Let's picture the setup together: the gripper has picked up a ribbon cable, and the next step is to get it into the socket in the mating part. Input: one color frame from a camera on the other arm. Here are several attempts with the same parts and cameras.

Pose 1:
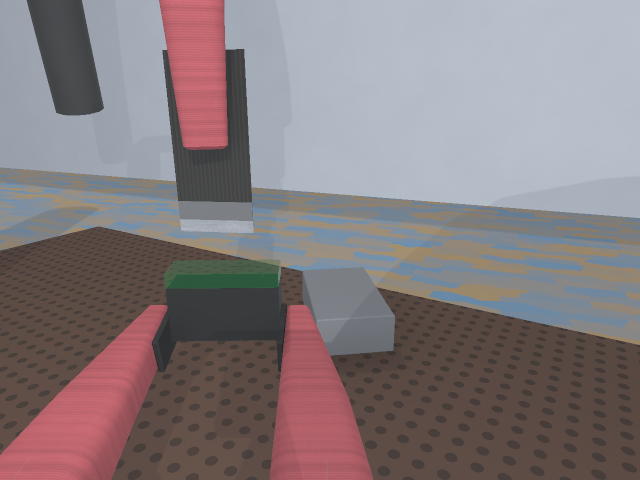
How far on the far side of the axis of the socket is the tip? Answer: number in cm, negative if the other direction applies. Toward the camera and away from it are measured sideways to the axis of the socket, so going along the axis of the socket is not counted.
0.50
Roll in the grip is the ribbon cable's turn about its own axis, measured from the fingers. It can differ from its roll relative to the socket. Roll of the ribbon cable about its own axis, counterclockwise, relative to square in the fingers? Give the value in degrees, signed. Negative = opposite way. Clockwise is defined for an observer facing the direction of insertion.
-16.9
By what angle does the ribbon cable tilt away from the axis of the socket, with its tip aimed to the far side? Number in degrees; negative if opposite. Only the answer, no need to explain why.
-0.2

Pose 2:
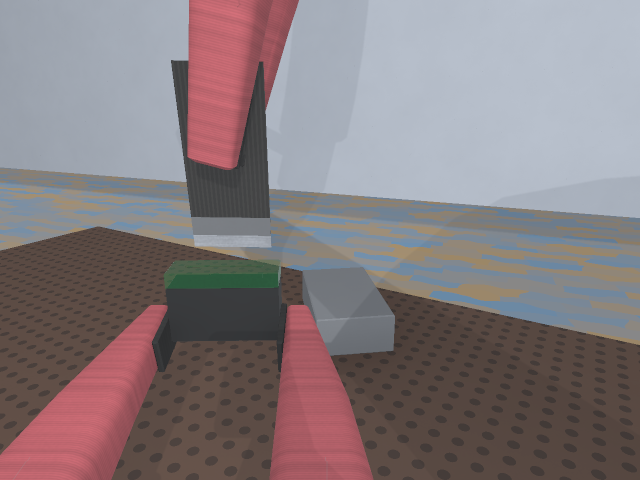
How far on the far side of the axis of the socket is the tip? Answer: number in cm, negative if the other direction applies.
-0.16
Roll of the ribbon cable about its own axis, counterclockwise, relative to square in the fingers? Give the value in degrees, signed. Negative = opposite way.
6.5
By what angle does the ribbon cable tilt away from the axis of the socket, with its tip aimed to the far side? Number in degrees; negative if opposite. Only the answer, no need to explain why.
8.1

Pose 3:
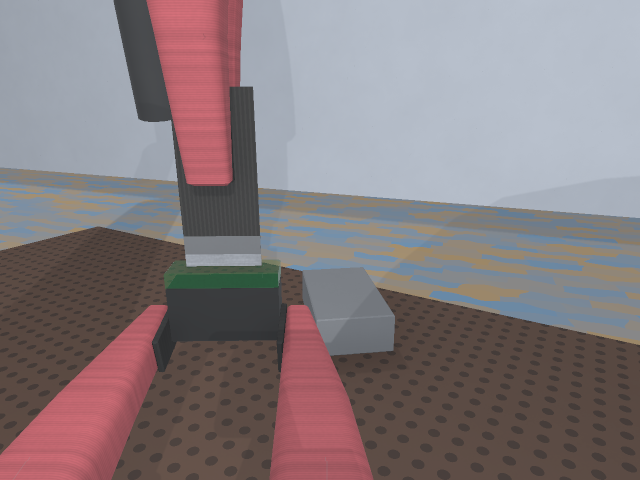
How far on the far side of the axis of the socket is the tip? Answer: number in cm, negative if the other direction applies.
0.00
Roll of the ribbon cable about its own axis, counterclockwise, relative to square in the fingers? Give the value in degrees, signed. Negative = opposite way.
0.0
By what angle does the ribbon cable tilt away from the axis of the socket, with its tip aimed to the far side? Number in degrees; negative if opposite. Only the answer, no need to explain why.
0.0

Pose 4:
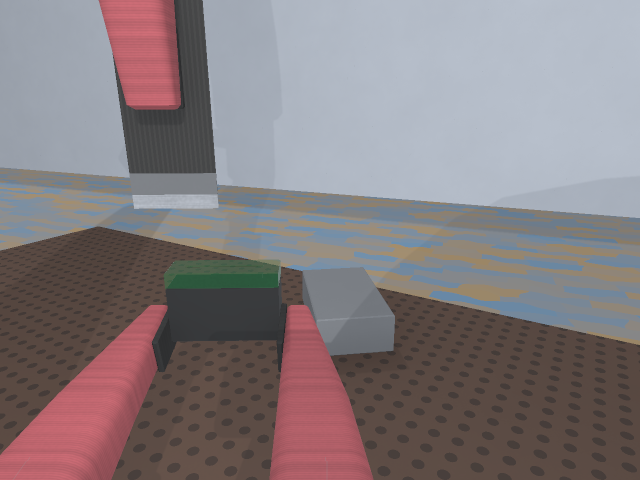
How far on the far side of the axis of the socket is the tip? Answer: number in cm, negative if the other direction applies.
-0.63
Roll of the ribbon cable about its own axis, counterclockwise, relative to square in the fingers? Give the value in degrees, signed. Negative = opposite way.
0.0
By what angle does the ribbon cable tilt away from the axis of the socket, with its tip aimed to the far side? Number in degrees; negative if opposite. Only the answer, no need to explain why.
0.0

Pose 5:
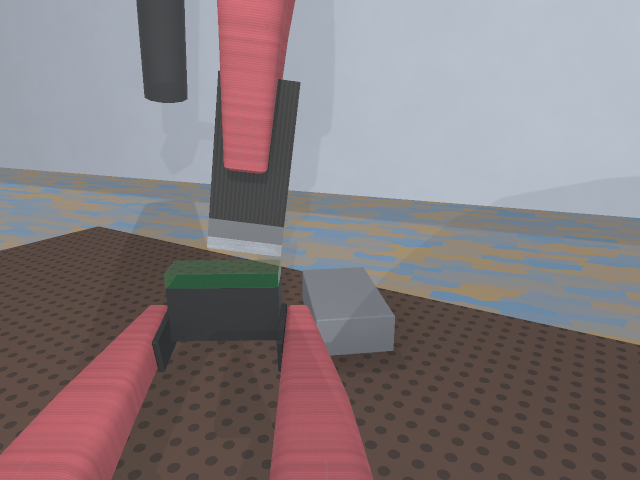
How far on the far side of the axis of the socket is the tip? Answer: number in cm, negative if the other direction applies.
0.22
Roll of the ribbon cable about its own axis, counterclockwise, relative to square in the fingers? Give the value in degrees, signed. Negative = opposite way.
-0.1
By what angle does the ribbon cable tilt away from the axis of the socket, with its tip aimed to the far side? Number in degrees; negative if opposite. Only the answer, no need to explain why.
-0.2

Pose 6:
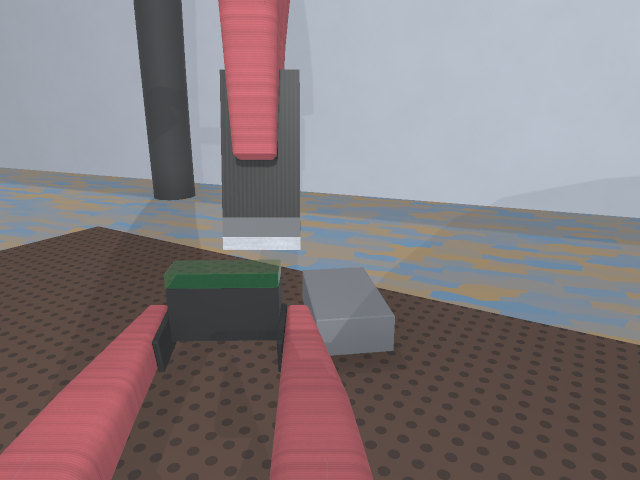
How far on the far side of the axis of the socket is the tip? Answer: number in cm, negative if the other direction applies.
-0.48
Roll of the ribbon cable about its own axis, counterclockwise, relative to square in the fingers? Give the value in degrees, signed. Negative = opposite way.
0.0
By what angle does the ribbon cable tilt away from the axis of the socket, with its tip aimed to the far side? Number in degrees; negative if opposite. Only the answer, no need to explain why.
-13.6

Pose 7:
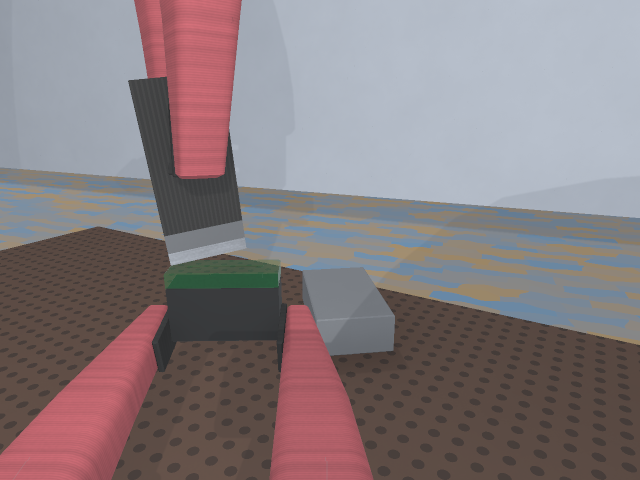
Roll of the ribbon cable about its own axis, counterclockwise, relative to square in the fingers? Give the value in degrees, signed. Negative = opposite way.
-9.8
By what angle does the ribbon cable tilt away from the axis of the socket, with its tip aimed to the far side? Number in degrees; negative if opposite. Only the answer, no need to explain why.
6.7

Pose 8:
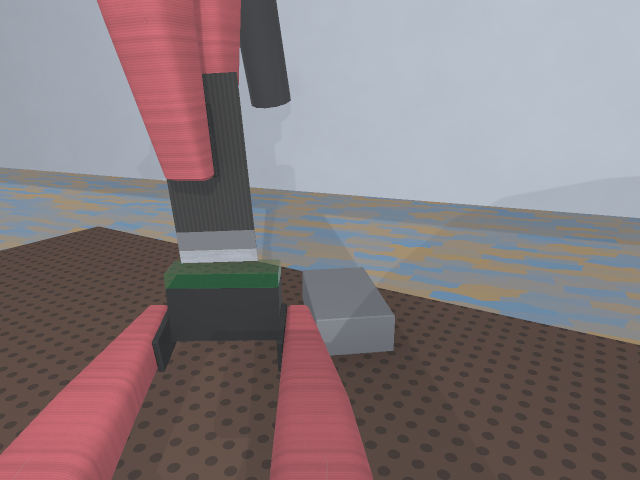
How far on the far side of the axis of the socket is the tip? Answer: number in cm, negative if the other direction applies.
-0.43
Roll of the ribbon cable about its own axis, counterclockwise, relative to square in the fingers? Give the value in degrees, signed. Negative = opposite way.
13.3
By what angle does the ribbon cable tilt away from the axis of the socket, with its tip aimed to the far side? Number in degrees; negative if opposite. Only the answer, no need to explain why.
1.0
